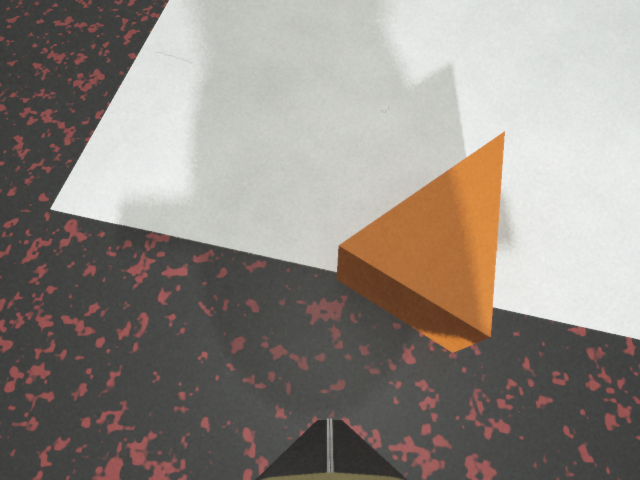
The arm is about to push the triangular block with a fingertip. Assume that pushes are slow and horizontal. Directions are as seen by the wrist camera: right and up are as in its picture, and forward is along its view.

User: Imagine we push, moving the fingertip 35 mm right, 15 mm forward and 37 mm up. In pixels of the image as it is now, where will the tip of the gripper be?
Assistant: [440, 286]

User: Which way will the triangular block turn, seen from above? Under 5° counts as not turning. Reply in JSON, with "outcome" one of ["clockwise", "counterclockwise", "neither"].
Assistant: {"outcome": "counterclockwise"}
